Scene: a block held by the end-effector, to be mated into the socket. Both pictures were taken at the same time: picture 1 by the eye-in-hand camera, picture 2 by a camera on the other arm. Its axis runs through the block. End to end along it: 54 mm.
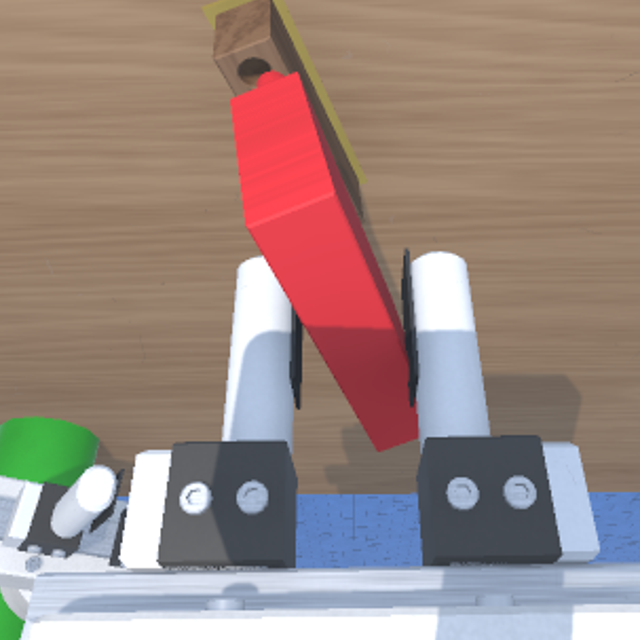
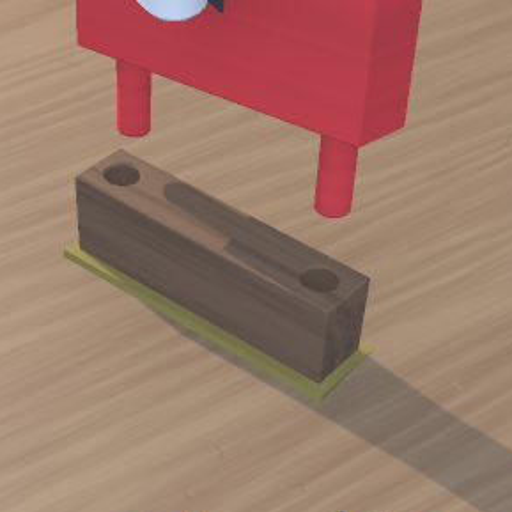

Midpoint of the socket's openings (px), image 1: (298, 152)
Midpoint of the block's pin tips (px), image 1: (312, 174)
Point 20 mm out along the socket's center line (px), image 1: (302, 211)
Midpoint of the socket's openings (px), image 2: (218, 224)
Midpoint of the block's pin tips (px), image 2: (228, 169)
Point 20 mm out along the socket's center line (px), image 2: (222, 130)
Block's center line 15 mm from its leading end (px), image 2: (232, 88)
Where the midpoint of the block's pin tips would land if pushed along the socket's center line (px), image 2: (225, 214)
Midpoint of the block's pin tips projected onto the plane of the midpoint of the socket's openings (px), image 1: (310, 145)

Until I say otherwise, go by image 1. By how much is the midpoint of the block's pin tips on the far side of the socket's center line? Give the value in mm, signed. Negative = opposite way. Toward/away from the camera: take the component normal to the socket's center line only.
-1.8

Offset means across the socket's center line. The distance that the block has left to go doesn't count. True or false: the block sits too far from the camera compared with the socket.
False

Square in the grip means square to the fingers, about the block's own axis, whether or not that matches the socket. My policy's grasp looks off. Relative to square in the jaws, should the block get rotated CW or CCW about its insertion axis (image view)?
CW

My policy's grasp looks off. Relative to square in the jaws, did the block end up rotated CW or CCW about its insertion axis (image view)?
CCW

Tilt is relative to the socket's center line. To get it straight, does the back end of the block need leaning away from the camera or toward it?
Away from the camera

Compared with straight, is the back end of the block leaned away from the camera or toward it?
Toward the camera

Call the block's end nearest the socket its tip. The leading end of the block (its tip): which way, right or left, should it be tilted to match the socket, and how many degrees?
Right, 6°

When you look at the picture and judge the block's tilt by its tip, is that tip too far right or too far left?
The tip is too far left.

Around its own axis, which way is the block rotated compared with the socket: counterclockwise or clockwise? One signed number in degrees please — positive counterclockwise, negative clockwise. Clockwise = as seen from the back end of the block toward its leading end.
-2

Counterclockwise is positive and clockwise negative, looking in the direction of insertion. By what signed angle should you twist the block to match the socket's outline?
+2°
